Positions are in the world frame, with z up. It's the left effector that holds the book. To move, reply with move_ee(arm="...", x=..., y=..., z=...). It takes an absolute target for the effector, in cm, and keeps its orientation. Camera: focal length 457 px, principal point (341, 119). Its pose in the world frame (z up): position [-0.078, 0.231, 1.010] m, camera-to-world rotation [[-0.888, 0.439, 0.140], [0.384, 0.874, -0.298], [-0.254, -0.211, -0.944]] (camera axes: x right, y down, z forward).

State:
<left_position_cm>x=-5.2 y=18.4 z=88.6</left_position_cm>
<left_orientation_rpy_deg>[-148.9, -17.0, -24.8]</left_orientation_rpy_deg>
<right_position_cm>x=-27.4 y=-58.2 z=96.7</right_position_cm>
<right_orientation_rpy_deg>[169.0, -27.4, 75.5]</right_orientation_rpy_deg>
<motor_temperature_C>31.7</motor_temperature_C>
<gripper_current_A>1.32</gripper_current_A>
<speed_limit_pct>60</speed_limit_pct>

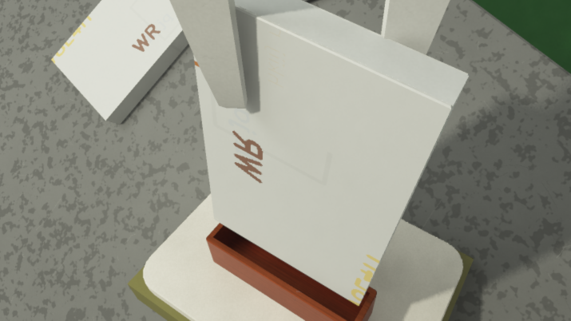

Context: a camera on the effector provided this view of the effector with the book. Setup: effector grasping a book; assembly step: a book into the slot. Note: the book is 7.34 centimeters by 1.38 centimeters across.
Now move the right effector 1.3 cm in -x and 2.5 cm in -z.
move_ee(arm="right", x=-28.7, y=-58.2, z=94.2)

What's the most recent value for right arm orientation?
[169.0, -27.4, 75.5]

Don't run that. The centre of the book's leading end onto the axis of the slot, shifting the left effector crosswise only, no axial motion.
move_ee(arm="left", x=-5.0, y=18.6, z=88.8)
